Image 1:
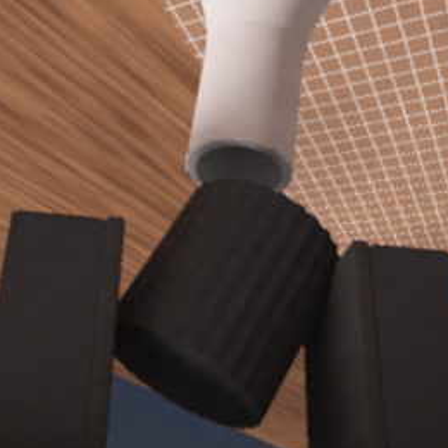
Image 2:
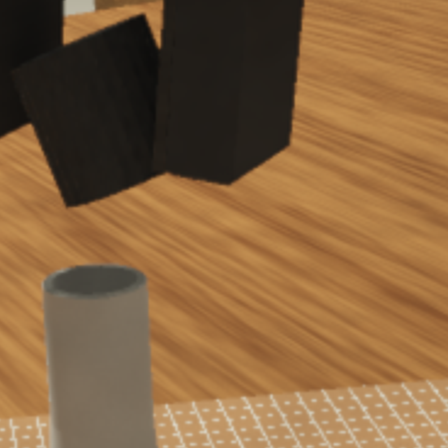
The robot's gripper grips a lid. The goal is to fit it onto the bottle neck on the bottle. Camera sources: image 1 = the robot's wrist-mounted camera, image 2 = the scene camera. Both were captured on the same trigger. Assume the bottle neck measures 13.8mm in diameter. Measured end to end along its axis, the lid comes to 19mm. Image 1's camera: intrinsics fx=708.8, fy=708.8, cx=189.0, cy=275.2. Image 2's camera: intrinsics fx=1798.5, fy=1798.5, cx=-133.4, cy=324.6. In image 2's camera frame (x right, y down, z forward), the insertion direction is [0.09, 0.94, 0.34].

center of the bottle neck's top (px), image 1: (238, 173)
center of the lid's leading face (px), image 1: (264, 237)
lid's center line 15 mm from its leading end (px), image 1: (199, 343)
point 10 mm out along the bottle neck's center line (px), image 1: (229, 240)
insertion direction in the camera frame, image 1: [0.14, -0.88, 0.44]
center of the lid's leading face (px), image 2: (132, 179)
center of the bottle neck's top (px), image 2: (94, 279)
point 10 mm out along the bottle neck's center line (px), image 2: (90, 206)
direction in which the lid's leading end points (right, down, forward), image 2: [0.40, 0.91, 0.13]
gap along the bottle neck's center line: 12 mm
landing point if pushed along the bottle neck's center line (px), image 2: (136, 267)
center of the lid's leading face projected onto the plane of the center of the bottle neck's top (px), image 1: (273, 150)
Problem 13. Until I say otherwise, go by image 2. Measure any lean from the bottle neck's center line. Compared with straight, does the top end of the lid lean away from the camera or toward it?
away
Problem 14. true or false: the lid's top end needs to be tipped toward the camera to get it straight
true
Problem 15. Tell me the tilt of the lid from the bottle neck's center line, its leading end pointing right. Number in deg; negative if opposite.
19
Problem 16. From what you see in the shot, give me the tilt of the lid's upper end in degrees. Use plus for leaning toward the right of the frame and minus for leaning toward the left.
-19°
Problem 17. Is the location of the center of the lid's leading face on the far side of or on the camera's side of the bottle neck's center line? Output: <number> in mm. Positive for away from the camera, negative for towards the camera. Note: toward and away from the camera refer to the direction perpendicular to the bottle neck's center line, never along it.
4
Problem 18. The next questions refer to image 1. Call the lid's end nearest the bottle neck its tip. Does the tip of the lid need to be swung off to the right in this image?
No.
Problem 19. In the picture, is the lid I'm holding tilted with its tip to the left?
No
